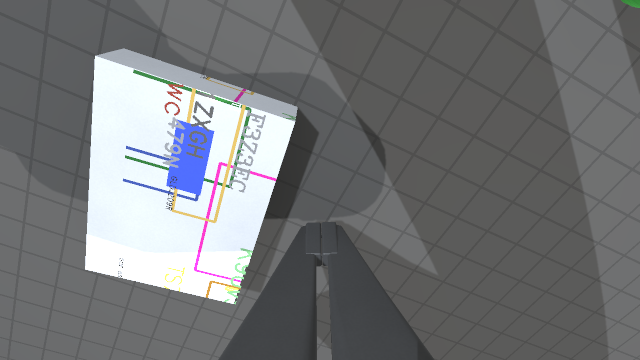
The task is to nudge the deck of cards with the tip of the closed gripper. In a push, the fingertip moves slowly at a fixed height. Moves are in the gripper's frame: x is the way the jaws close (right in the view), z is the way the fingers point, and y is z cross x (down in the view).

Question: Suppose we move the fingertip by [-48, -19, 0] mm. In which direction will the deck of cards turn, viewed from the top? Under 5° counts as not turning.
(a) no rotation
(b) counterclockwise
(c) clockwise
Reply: a

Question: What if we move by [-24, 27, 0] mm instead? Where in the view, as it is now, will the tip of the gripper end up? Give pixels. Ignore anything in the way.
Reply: [275, 272]

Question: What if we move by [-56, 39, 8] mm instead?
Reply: [219, 280]

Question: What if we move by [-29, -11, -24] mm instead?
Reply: [248, 243]
